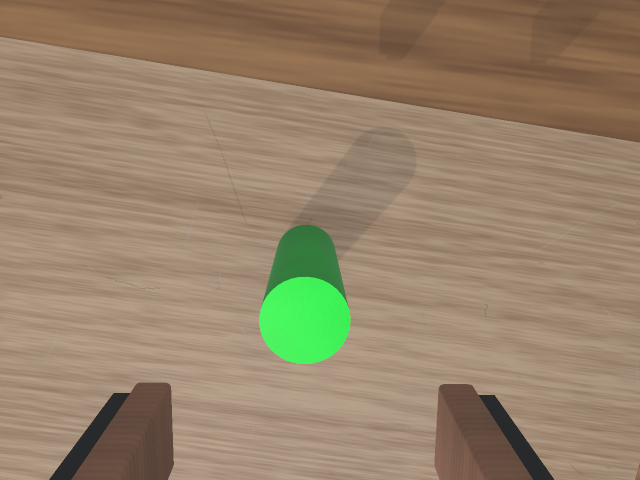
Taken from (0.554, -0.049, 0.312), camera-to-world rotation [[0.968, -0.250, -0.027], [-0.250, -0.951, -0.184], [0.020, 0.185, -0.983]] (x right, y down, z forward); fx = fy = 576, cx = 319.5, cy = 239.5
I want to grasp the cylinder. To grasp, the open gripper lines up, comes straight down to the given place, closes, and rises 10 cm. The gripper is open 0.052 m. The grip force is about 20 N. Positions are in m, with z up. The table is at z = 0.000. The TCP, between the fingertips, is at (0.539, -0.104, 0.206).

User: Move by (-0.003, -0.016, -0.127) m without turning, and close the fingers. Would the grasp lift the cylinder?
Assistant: Yes

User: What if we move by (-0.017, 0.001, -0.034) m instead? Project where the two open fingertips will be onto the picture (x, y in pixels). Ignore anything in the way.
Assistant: (140, 372) and (343, 373)

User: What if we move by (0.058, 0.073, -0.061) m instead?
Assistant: (348, 26) and (536, 29)

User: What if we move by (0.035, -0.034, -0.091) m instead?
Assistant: (353, 359) and (495, 360)

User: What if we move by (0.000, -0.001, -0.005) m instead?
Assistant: (179, 417) and (431, 418)

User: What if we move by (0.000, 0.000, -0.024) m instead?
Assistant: (196, 373) and (413, 375)

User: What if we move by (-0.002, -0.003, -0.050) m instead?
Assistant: (209, 345) and (392, 347)

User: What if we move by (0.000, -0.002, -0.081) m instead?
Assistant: (230, 308) and (384, 309)
